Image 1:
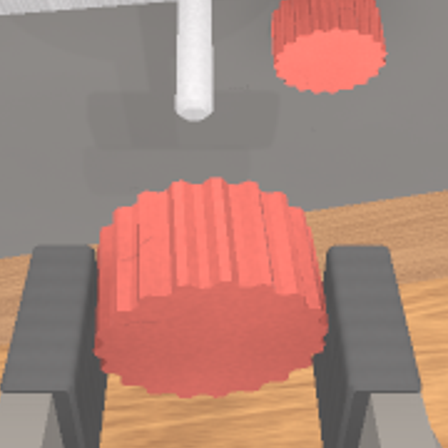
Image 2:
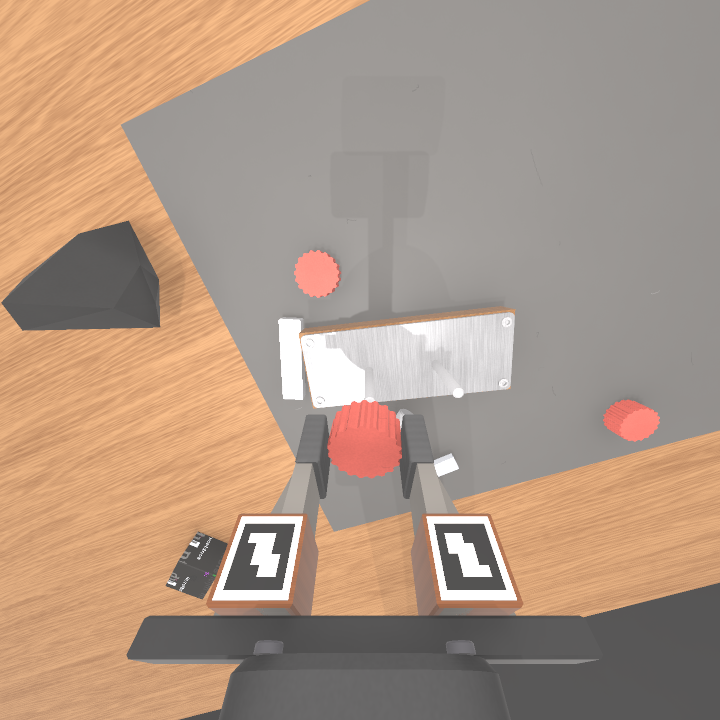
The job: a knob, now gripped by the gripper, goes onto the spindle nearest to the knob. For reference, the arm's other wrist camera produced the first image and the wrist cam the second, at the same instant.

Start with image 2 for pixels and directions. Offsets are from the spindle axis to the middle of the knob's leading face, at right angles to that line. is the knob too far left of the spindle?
yes
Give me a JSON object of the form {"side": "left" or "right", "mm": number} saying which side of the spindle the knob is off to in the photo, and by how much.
{"side": "left", "mm": 1.5}
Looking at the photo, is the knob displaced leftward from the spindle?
Yes
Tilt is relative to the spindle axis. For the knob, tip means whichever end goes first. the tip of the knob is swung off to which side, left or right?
right
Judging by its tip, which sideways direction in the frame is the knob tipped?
Right
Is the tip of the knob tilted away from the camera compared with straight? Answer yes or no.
no
